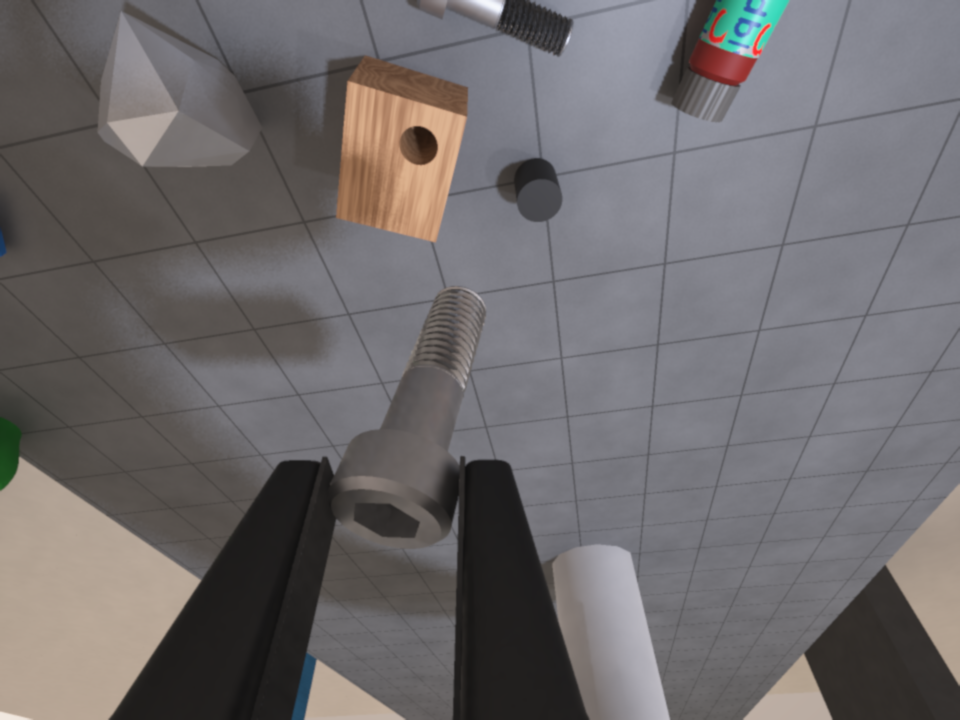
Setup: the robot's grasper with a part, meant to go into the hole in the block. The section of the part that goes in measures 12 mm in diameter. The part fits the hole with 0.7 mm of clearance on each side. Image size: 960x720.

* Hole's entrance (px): [418, 146]
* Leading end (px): [460, 307]
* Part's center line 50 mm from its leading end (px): [387, 515]
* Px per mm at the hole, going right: 2.9
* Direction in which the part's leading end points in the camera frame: [0.18, -0.68, 0.71]
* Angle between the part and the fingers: 11°
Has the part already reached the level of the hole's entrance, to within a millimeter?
No
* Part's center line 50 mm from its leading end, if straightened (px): [452, 522]
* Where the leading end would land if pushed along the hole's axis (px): [466, 151]
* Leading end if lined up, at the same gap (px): [384, 300]
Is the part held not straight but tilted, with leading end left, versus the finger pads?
No
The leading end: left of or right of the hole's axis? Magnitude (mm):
Right, 16.4 mm
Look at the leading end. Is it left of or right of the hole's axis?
Right
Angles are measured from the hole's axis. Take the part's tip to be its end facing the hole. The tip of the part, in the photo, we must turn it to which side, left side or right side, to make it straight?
left
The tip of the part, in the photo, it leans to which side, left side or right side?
right
